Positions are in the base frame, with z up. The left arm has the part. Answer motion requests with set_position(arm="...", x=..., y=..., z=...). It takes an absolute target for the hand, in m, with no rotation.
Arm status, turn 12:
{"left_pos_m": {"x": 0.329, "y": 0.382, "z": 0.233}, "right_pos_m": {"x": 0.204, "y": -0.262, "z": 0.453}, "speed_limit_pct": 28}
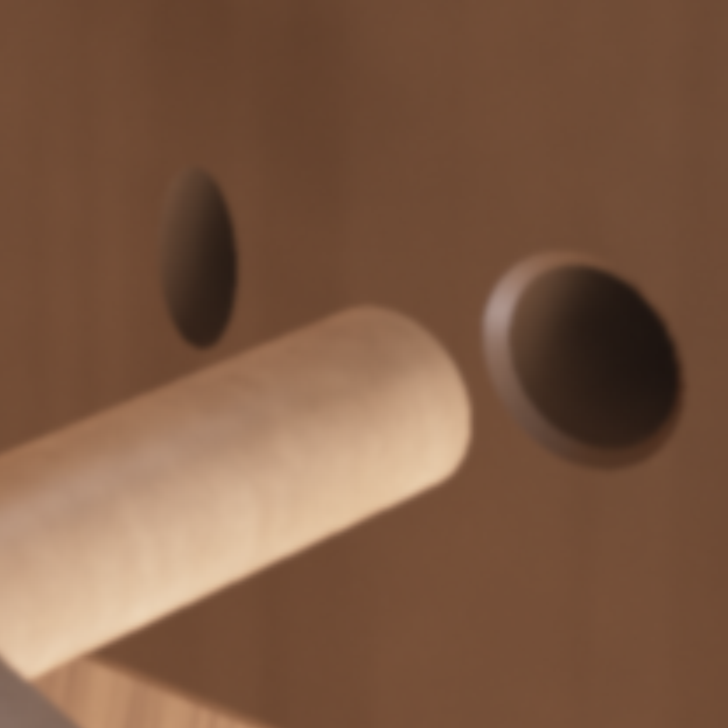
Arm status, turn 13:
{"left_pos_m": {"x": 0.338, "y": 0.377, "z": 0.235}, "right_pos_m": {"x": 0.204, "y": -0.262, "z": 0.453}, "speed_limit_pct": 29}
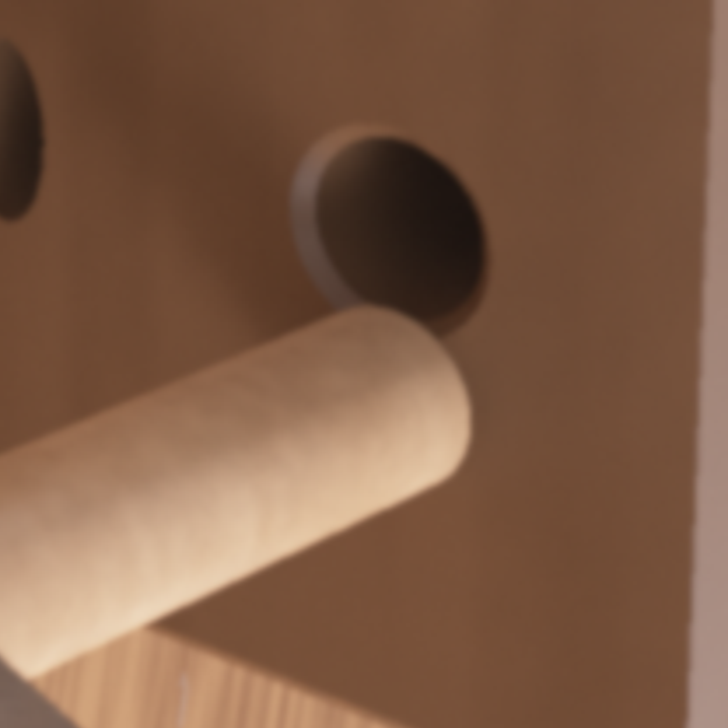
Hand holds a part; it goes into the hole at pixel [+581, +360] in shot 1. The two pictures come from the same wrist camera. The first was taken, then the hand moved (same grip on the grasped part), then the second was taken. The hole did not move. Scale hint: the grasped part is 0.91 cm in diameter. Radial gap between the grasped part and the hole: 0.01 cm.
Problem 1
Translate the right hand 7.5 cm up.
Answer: set_position(arm="right", x=0.204, y=-0.262, z=0.528)
